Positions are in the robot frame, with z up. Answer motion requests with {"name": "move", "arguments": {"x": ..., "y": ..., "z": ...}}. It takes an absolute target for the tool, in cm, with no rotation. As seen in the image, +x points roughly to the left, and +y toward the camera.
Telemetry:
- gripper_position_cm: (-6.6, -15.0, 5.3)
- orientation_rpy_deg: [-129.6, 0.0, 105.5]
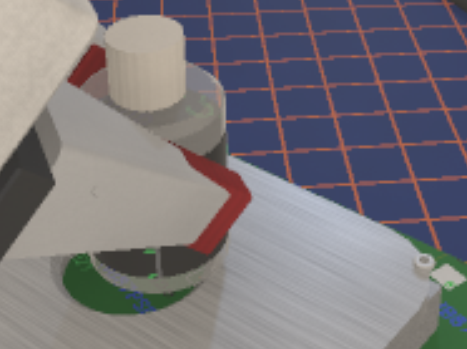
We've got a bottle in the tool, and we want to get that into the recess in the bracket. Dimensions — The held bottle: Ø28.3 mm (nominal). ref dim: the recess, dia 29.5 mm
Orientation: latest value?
[-129.6, 0.0, 105.5]

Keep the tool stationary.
{"name": "move", "arguments": {"x": -6.6, "y": -15.0, "z": 5.3}}

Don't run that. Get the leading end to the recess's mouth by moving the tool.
{"name": "move", "arguments": {"x": -6.0, "y": -15.0, "z": 5.2}}
